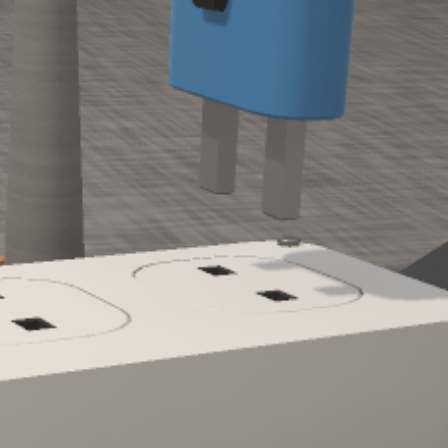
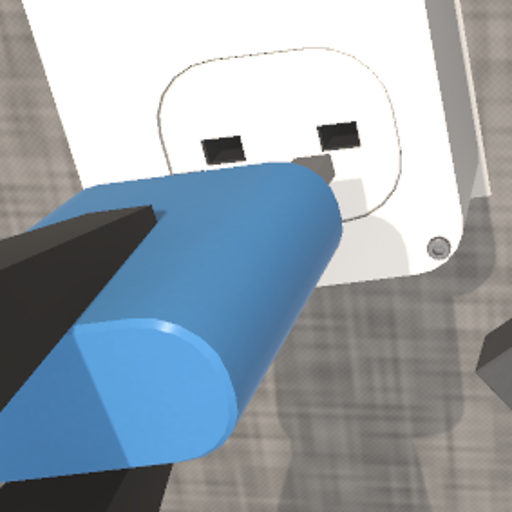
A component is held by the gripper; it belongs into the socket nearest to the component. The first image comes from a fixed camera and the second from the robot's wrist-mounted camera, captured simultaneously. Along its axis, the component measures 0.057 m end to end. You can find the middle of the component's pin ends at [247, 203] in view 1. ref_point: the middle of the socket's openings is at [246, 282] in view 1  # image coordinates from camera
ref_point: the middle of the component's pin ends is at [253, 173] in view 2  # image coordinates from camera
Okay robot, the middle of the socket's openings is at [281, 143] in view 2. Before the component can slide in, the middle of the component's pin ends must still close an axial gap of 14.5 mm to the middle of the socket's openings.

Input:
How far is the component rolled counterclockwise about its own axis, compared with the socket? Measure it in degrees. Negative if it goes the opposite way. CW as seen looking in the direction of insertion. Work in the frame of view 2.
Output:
1
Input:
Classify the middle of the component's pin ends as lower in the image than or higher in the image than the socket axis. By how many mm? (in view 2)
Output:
higher, 0.1 mm
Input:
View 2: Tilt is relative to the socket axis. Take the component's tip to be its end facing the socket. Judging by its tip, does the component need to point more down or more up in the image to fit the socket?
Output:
down
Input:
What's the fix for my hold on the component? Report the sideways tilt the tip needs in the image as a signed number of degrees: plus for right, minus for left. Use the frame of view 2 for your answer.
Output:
-2°
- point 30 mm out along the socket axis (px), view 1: [249, 115]
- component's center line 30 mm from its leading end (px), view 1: [258, 30]
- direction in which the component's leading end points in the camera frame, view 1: [-0.08, 0.90, 0.43]
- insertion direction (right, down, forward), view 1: [-0.03, 0.91, 0.42]
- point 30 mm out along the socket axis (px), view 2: [215, 214]
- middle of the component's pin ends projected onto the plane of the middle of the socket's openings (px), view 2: [281, 143]
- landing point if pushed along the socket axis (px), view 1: [245, 282]
